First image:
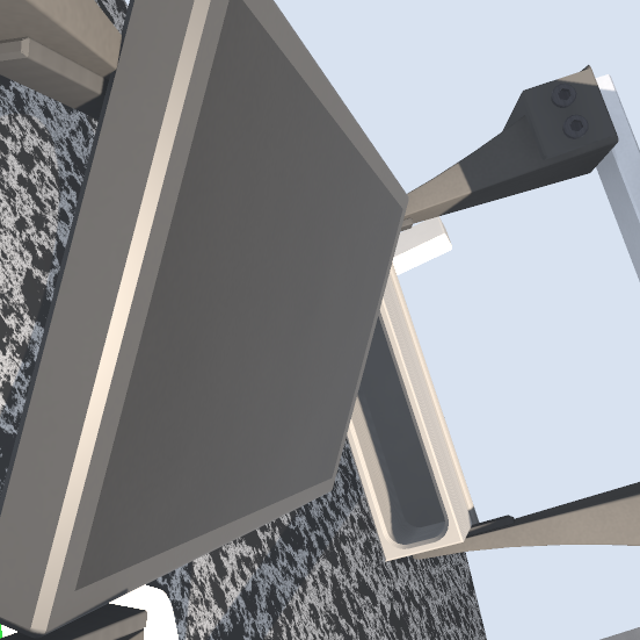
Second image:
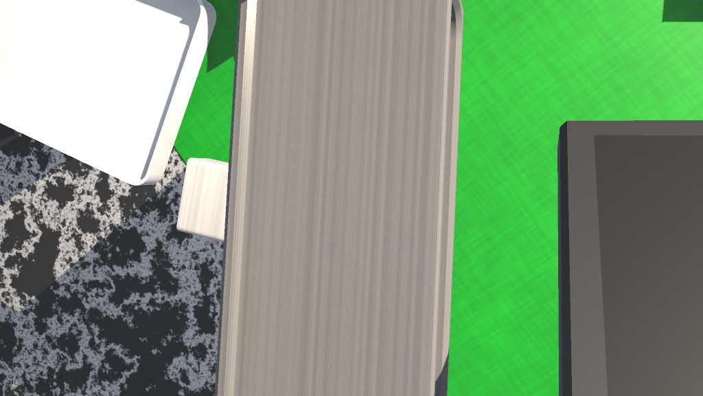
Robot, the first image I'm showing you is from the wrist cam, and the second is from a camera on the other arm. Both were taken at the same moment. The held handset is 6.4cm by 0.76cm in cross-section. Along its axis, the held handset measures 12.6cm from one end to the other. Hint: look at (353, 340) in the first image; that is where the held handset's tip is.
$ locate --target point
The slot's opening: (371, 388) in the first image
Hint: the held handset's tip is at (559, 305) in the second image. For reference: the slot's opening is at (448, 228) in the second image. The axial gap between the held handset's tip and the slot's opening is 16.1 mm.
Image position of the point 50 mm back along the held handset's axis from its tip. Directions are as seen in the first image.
(297, 325)
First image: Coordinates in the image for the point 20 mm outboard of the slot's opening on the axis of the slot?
(355, 388)
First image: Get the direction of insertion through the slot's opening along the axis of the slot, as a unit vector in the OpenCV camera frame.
[0.34, 0.08, 0.94]
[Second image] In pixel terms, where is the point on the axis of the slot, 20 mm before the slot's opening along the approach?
(590, 235)
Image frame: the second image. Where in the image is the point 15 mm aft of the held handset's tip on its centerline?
(681, 315)
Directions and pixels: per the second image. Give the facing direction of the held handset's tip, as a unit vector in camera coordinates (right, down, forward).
[-0.96, -0.04, 0.29]
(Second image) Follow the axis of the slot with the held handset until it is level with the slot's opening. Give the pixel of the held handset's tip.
(443, 295)
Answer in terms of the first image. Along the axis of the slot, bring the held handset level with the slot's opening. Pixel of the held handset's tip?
(366, 343)
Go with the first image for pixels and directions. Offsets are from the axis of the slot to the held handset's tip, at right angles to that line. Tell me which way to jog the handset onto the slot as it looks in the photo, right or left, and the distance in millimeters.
Right, 0.8 millimeters
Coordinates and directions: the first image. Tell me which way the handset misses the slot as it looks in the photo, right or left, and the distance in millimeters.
Left, 0.8 millimeters
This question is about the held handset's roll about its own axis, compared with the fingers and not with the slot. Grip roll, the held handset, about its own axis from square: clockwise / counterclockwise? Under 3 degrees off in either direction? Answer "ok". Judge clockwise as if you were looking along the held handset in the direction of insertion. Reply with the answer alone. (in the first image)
clockwise
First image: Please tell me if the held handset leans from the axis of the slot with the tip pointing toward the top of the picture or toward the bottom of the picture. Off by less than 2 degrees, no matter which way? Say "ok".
ok
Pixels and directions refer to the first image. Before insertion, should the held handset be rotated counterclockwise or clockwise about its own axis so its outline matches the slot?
counterclockwise
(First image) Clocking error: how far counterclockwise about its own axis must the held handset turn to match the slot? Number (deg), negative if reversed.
33
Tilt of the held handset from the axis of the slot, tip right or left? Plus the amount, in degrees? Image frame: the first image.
0 degrees
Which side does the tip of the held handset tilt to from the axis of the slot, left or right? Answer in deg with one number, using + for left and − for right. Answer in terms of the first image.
0
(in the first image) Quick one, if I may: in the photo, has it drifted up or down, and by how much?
Up, 10.1 mm
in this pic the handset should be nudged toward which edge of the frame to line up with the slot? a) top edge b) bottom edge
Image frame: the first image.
b
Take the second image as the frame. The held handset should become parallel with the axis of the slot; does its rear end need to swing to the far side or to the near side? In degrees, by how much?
0 degrees
